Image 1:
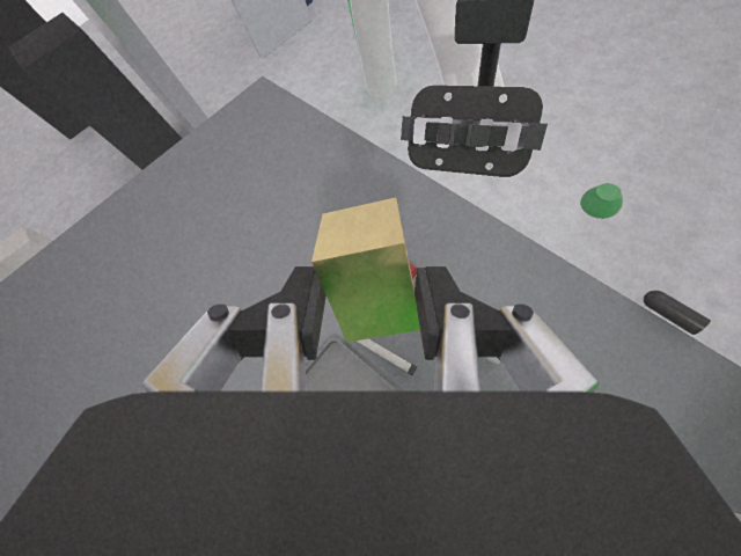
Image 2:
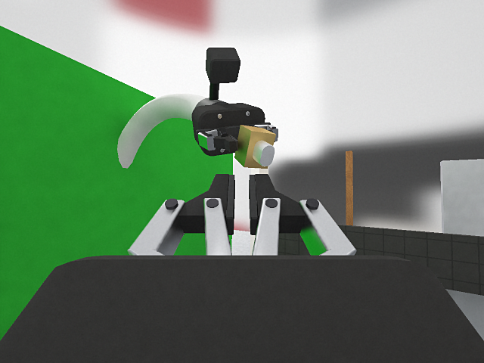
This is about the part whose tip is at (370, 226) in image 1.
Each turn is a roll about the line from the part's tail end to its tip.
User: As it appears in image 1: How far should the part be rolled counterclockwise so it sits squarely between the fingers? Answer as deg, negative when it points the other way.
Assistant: -13.3
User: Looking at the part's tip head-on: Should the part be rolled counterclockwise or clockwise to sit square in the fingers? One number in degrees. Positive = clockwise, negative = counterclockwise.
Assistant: -13.3
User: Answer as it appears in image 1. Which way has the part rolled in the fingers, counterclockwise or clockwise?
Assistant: counterclockwise
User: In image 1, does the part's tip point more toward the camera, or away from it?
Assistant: away
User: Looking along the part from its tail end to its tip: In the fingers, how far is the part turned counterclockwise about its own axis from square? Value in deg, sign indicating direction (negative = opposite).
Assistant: 13.3
